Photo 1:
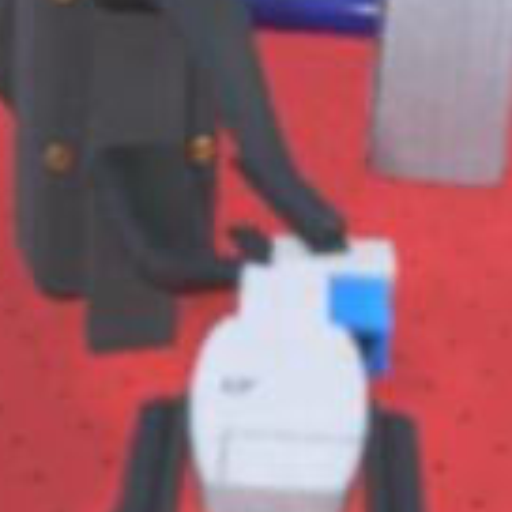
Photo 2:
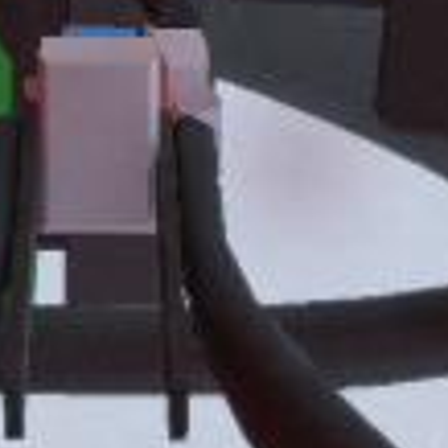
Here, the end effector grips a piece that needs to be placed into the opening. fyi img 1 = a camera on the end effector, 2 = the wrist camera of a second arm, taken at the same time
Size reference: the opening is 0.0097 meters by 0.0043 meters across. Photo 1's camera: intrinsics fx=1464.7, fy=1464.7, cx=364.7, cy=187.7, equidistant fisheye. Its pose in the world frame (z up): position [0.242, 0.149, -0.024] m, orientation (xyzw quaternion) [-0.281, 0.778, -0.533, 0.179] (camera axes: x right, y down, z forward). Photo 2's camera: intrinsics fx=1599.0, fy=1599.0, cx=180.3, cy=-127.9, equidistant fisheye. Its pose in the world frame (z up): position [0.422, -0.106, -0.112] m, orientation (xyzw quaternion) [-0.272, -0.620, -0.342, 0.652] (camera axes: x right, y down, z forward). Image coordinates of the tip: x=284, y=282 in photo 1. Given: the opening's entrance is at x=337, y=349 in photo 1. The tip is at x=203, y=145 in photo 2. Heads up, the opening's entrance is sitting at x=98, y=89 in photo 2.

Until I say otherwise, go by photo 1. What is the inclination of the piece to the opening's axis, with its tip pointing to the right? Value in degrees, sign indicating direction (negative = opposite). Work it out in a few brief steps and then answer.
Tip at x=284, y=282
30 mm back along its center line: x=277, y=427
If it were straight, that would be at x=287, y=409
The difference has a component of 11.4 px to the left
At about 10.55 px/mm, that's 11.4 / 10.55 = 1.1 mm
Its rear end leans asin(1.1 / 30) = 2° that way, so its tip points to the right
Final answer: +2

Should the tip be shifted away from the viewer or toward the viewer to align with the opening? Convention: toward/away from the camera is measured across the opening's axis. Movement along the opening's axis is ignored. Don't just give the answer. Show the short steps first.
Tip at x=284, y=282, opening at x=337, y=349
Gap along the axis ≈ 5.5 mm
Pushed straight in, it lands at x=284, y=263
Its miss has a component of 89.0 px toward the viewer
Scale that way ≈ 7.7 px/mm
Offset = 89.0 / 7.7 = 11.6 mm
Final answer: Away

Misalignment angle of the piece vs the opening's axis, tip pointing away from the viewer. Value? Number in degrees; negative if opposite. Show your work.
If it were straight, the piece would be seen about 24° from end-on
It's seen about 27° from end-on
Its rear end leans 27 - 24 = 3° away from the viewer, so its tip points toward the viewer
Final answer: -3

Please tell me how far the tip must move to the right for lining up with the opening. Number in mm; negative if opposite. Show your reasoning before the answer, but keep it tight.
Tip at x=284, y=282, opening at x=337, y=349
Gap along the axis ≈ 5.5 mm
Pushed straight in, it lands at x=284, y=263
Its miss has a component of 47.7 px to the left
Scale that way ≈ 8.47 px/mm
Offset = 47.7 / 8.47 = 5.6 mm
Final answer: +5.6
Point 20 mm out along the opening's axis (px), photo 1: x=345, y=431
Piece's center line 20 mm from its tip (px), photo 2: x=180, y=109
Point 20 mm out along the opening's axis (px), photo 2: x=98, y=53
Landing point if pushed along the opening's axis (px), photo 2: x=207, y=158

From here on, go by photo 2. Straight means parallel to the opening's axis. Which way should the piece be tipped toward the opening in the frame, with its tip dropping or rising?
dropping

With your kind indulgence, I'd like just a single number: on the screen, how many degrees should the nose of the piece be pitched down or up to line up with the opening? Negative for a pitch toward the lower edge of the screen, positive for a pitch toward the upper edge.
-2°
